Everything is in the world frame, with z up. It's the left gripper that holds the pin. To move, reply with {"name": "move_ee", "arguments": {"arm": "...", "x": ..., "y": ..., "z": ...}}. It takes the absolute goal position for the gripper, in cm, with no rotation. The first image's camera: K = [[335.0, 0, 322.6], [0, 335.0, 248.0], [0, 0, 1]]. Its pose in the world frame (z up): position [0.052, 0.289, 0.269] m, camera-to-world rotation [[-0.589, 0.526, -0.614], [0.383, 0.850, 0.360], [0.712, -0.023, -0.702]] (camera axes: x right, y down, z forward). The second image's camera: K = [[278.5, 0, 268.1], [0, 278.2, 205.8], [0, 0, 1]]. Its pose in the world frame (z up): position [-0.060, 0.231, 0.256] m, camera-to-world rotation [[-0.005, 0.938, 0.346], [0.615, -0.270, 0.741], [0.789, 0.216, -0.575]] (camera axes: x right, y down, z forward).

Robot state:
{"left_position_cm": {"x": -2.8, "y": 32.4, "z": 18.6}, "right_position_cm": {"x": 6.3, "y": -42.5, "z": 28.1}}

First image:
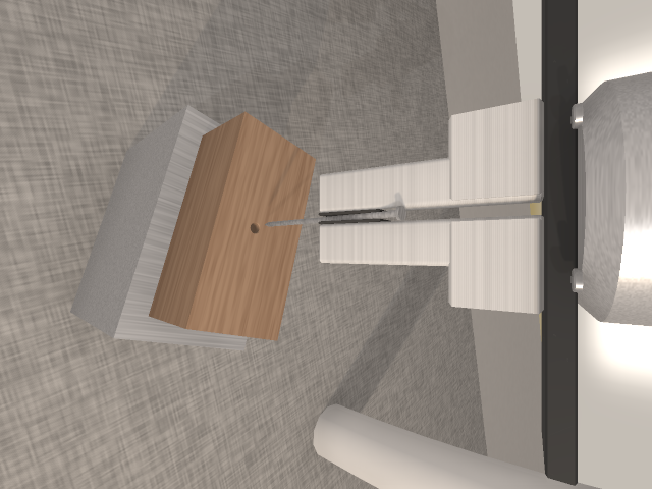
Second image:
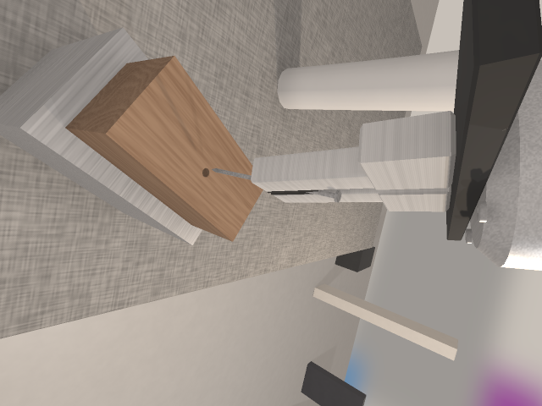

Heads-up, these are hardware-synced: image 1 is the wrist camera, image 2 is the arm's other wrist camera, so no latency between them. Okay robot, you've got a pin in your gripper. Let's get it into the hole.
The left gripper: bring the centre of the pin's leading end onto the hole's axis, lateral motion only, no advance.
{"name": "move_ee", "arguments": {"arm": "left", "x": -2.6, "y": 32.4, "z": 18.6}}
